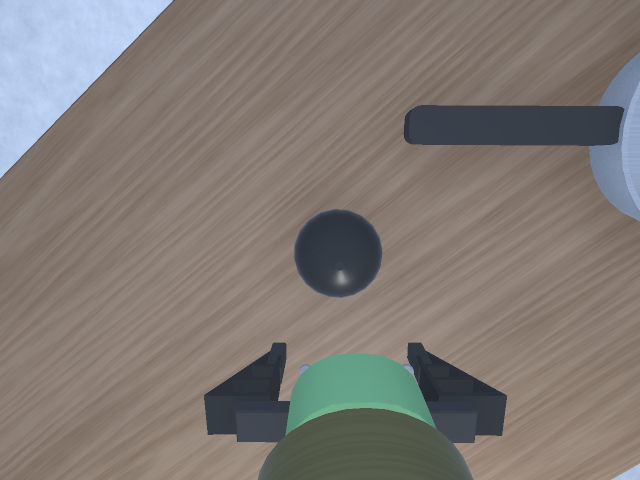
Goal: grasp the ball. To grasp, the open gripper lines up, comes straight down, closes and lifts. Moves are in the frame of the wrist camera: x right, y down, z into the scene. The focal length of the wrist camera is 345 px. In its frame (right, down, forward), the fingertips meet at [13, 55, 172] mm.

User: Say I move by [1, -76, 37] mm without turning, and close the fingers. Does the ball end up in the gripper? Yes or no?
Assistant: No

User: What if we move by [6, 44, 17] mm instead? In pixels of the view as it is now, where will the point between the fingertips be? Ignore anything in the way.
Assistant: [355, 420]

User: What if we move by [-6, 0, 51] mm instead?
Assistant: [331, 325]

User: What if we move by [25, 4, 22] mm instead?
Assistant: [388, 345]

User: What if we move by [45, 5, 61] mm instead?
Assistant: [406, 328]
